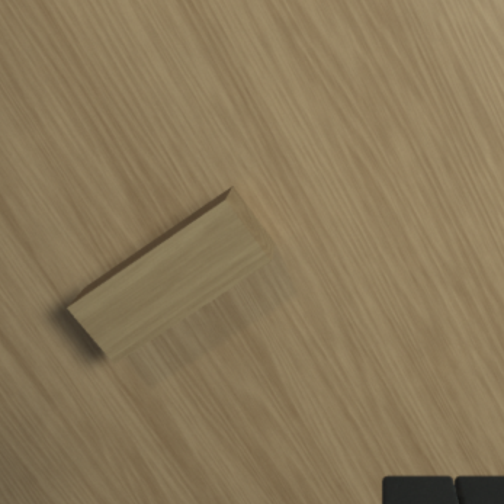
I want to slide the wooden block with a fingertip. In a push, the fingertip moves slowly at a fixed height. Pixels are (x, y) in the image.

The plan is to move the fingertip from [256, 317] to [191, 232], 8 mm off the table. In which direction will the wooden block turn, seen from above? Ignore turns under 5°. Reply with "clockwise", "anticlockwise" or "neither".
anticlockwise
